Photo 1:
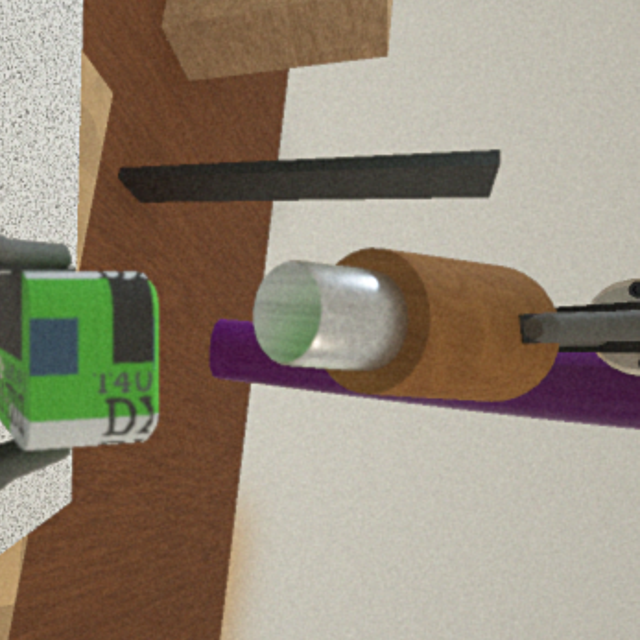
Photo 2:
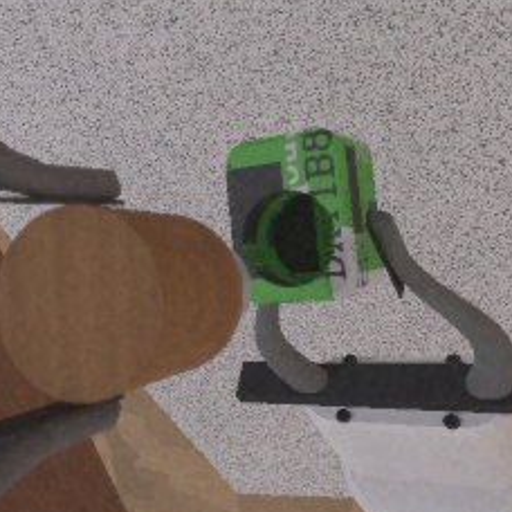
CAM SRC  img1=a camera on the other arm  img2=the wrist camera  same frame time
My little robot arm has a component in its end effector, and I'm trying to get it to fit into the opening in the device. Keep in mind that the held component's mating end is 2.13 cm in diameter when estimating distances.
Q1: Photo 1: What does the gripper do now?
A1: Tilt the component's tail end 6° toward the top of the picture and 2° toward the viewer, pivoting on its tip. Move the component 7 mm toward the bottom of the picture and 10 mm away from the viewer. Then slide it straight in.
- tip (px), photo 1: (284, 311)
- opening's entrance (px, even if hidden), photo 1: (128, 349)
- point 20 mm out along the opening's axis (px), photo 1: (216, 347)
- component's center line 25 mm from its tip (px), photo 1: (383, 322)
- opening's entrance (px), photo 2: (287, 238)
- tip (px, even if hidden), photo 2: (206, 288)
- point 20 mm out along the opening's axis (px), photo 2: (253, 240)
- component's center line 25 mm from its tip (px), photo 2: (156, 293)
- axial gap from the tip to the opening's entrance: 30 mm
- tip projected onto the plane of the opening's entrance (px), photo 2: (261, 278)
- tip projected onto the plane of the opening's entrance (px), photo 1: (147, 313)
